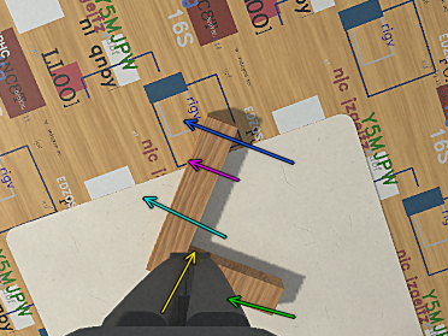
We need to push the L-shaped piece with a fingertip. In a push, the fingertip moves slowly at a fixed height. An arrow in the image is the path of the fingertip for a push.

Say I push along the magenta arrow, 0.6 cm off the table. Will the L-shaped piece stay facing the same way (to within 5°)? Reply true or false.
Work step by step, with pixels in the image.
The push goes from [238, 180] to [190, 161].
In the image, it goes mostly left.
The center of mass is at [206, 229].
The push's line passes above the center of mass.
Pushing left, above the center of mass, turns it counterclockwise.
Answer: false
